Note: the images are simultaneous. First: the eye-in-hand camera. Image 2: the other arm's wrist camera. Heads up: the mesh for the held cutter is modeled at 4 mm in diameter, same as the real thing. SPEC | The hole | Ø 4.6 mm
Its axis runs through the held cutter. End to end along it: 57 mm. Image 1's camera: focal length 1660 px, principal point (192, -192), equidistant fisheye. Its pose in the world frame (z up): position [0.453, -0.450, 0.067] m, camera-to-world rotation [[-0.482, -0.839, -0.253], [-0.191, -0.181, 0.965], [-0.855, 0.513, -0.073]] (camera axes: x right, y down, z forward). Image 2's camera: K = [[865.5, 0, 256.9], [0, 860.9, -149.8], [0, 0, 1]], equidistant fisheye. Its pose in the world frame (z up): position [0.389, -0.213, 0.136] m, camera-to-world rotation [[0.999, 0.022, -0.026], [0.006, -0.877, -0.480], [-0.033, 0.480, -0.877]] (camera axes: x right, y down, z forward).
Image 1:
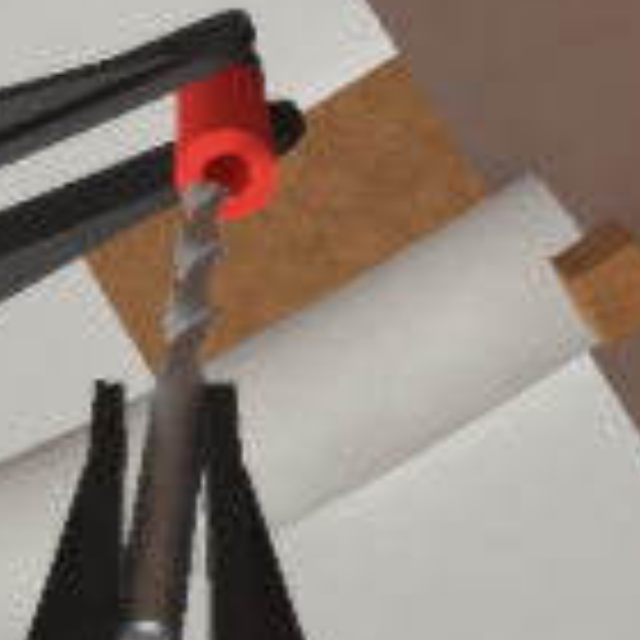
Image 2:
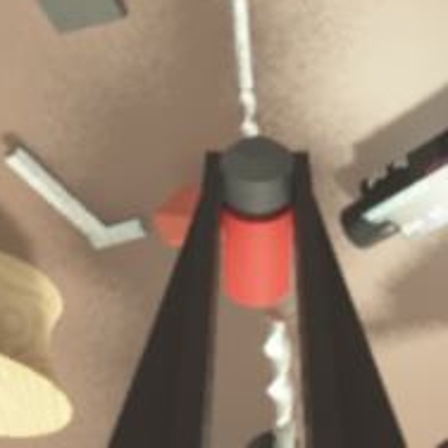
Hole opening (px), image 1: (226, 175)
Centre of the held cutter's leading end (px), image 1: (209, 190)
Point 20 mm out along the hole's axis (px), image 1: (235, 294)
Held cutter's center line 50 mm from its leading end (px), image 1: (156, 573)
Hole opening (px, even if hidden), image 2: (257, 282)
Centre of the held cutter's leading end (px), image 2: (275, 315)
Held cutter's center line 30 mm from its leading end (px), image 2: (284, 438)
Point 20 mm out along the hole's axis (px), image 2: (257, 369)
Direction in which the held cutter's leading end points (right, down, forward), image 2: [-0.06, -0.97, -0.24]
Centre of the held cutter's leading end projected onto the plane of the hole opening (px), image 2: (275, 285)
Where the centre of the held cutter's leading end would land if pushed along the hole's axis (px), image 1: (208, 156)

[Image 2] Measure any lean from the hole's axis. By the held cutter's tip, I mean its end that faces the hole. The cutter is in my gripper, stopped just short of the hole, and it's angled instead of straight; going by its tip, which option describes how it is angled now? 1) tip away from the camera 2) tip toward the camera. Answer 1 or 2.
1

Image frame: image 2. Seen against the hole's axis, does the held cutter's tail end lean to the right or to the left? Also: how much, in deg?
Right, 3°

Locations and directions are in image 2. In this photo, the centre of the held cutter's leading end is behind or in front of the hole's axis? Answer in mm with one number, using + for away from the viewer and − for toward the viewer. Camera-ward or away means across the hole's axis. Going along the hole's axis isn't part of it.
-0.6

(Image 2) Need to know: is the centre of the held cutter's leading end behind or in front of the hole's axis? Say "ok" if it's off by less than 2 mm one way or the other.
ok
